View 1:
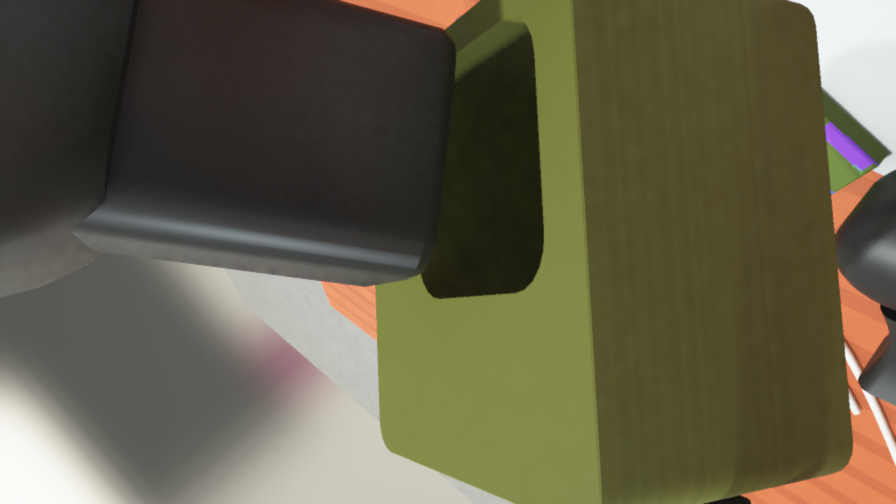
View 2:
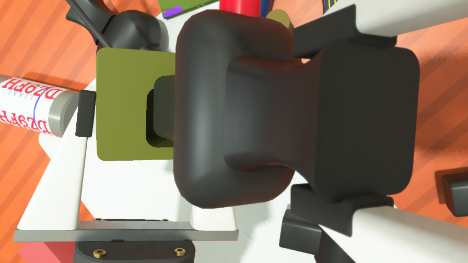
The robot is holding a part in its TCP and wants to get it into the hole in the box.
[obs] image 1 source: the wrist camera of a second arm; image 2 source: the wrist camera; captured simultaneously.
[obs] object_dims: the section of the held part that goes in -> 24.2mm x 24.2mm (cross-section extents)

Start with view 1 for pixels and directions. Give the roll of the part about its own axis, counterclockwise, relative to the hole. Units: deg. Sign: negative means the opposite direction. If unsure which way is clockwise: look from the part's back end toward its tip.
-0.6

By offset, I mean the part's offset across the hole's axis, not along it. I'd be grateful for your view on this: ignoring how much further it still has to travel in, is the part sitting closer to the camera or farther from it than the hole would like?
farther

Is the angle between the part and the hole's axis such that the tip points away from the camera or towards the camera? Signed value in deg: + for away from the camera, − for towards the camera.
-8.0

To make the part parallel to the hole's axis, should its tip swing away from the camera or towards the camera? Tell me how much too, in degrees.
8.0 deg away

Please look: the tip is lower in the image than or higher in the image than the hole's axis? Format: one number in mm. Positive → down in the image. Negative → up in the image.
0.3

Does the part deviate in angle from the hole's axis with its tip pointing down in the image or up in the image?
Down

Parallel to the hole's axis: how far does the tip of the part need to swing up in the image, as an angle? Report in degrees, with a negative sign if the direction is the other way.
7.5
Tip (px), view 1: (408, 170)
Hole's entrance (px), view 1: (467, 170)
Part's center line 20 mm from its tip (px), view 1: (208, 131)
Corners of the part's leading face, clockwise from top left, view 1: (460, 24), (433, 272), (367, 284), (390, 98)
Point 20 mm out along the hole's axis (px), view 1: (267, 158)
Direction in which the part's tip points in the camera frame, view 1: [0.93, 0.15, 0.34]
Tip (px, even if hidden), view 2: (181, 107)
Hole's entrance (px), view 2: (176, 118)
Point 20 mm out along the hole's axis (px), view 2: (188, 126)
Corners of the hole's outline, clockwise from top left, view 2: (147, 86), (207, 89), (204, 146), (145, 147)
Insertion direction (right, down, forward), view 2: [-0.35, -0.19, 0.92]
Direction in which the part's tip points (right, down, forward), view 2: [-0.50, -0.09, 0.86]
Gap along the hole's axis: 4.2 mm
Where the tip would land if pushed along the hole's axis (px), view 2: (179, 105)
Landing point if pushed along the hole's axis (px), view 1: (444, 172)

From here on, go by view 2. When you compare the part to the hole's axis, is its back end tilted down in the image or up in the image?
Up
